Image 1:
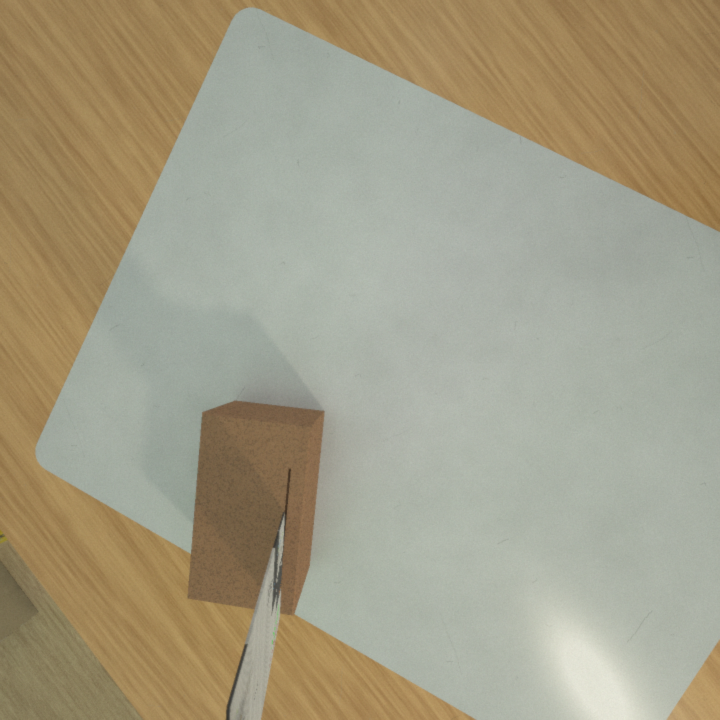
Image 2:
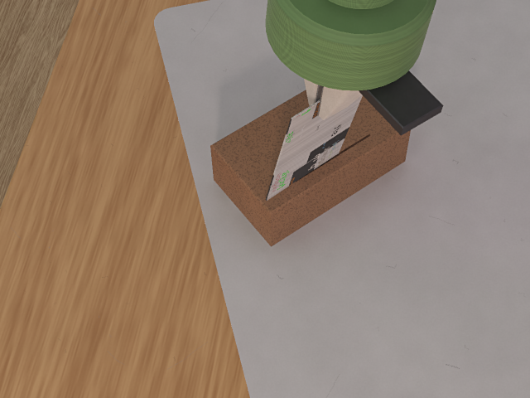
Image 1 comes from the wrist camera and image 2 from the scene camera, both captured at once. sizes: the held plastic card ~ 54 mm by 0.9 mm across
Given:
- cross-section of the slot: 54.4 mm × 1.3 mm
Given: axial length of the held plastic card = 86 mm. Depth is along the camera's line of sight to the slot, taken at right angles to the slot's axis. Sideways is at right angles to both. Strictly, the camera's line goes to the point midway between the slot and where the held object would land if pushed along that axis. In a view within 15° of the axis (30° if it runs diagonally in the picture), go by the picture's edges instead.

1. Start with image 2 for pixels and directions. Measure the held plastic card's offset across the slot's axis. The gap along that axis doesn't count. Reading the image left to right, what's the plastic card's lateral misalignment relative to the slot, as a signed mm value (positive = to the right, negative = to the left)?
-16.9 mm
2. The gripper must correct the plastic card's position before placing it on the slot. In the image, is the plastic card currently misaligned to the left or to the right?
To the left
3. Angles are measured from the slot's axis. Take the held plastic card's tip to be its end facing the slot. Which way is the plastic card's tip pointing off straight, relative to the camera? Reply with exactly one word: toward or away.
away
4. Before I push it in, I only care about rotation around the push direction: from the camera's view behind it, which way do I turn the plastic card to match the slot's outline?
Clockwise
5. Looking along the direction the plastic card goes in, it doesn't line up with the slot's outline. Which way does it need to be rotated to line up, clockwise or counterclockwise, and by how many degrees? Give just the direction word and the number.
clockwise 3.1
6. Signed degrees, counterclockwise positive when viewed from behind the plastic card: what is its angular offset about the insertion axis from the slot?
+3.1
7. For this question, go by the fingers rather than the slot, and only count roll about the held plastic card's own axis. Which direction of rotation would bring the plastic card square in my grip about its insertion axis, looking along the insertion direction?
Clockwise
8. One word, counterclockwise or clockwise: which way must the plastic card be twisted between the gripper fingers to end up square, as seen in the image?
clockwise
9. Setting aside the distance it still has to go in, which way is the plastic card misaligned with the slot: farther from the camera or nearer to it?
Nearer
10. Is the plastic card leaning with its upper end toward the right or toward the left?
Its upper end is leaning toward the right.
